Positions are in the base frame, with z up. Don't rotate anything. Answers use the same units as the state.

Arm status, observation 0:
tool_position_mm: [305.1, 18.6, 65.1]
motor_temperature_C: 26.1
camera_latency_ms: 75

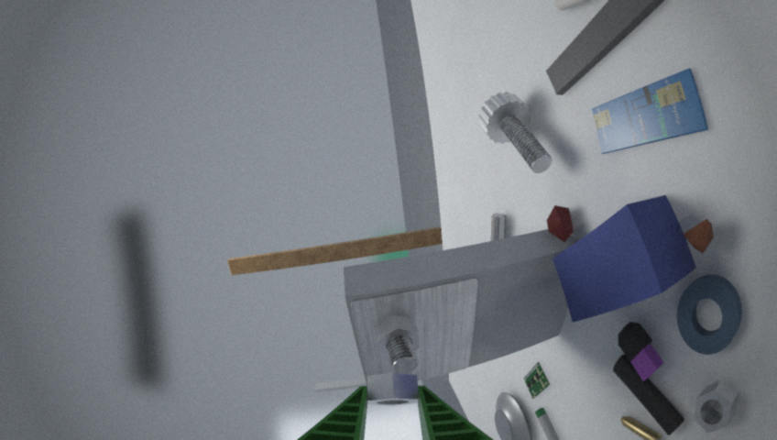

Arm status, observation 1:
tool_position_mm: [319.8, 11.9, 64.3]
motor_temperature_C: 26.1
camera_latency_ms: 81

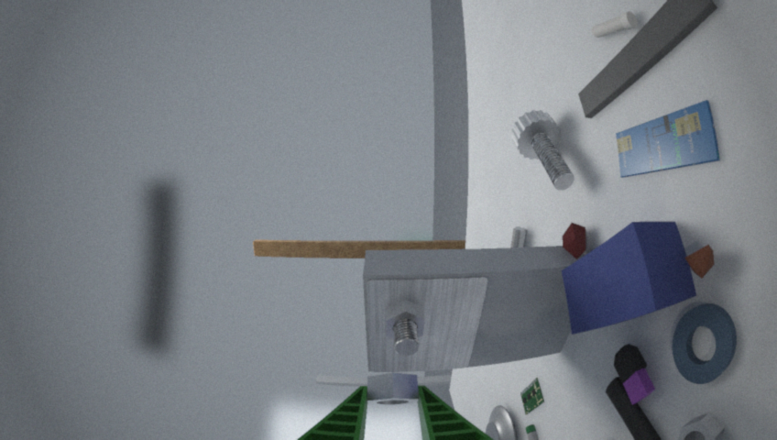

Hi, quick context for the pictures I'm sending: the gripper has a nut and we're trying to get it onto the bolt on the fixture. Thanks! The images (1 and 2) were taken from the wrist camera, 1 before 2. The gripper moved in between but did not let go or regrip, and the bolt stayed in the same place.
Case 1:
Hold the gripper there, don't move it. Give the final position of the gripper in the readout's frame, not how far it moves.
[319.8, 11.9, 64.3]
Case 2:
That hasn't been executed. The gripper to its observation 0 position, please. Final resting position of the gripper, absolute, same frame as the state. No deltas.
[305.1, 18.6, 65.1]
